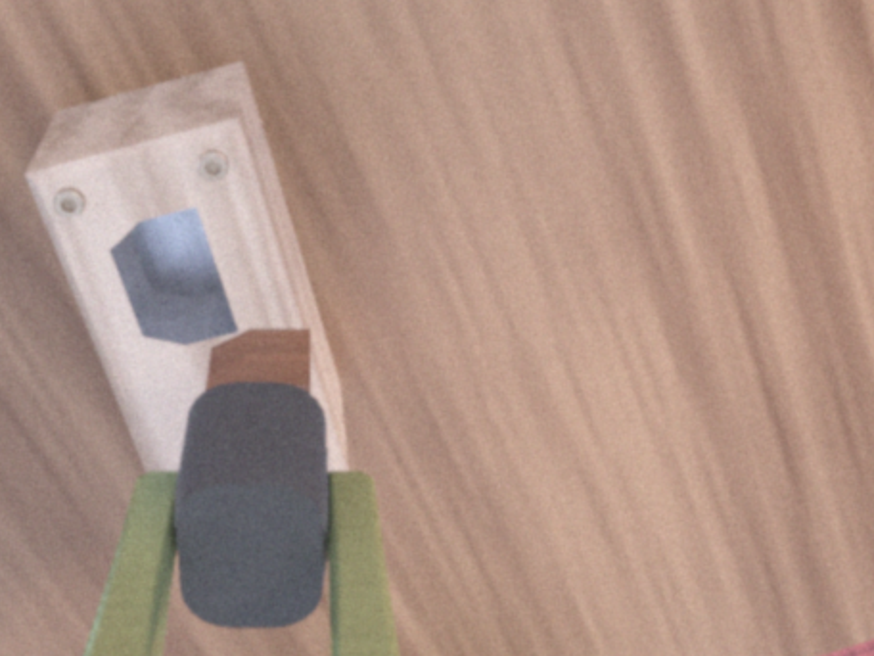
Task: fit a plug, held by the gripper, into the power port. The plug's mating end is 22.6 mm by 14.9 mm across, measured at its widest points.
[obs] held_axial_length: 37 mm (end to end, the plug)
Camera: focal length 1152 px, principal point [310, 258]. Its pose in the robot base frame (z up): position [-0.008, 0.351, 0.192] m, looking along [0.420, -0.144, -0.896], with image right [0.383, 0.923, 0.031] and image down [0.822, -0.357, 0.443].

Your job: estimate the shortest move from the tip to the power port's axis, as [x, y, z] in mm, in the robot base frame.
[-17.2, -7.9, 0.0]
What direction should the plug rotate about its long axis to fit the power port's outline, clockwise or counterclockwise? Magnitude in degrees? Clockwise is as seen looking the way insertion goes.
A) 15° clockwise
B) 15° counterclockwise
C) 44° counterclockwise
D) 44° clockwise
B
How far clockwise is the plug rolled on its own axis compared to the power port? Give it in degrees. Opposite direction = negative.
15
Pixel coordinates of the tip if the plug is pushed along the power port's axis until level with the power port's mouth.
[262, 351]
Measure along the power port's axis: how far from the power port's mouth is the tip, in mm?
11.8 mm
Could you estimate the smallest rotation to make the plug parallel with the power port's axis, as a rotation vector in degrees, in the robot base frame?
[-2, 0, 0]
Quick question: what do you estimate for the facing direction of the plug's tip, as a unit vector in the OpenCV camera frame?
[0.00, -0.45, 0.89]
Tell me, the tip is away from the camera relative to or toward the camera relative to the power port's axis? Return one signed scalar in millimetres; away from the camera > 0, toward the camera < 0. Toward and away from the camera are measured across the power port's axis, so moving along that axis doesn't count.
11.3
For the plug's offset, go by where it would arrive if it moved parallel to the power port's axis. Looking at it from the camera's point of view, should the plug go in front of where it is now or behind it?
front
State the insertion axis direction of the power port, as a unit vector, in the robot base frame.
[0.00, 0.00, -1.00]
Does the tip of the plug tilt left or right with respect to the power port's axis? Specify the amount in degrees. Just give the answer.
2° right
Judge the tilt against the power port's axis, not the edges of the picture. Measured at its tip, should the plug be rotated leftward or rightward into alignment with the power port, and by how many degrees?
Leftward, 2°
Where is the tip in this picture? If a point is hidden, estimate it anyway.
[261, 391]
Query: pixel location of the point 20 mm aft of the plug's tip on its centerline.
[256, 472]
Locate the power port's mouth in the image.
[172, 282]
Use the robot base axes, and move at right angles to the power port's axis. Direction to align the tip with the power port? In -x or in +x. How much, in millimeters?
17.2 mm -x
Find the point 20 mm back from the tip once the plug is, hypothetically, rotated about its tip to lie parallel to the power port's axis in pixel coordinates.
[260, 470]
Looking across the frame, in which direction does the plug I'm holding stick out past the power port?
To the right.
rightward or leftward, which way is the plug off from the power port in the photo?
rightward
